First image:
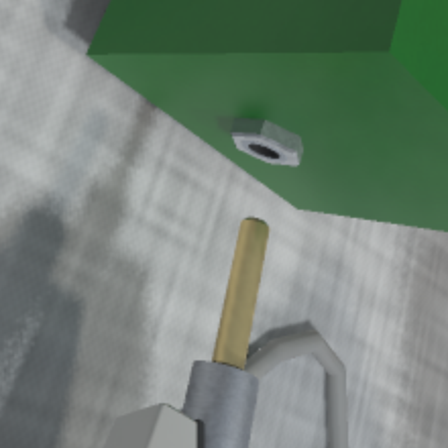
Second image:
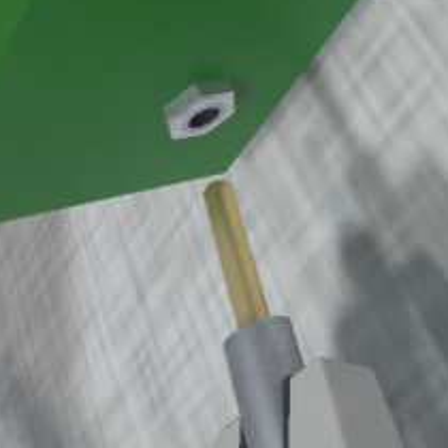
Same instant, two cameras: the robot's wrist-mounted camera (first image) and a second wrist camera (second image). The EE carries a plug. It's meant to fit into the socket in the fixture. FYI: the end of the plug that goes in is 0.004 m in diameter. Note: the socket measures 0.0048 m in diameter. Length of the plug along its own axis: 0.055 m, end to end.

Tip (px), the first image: (256, 221)
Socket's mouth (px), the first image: (264, 151)
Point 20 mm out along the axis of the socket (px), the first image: (217, 299)
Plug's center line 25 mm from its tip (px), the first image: (212, 440)
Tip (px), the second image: (216, 185)
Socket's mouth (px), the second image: (204, 117)
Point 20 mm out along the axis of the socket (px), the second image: (265, 257)
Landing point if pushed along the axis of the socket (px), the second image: (188, 120)
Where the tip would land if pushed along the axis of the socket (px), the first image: (277, 151)
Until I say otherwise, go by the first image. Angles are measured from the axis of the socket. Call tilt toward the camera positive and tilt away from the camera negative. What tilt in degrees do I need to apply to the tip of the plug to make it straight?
+6.1°
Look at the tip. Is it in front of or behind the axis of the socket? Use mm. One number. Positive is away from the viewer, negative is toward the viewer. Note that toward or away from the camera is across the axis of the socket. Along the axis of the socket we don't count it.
-1.7
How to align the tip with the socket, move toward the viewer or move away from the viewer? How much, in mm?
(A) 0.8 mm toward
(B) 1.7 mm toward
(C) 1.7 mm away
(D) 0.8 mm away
C
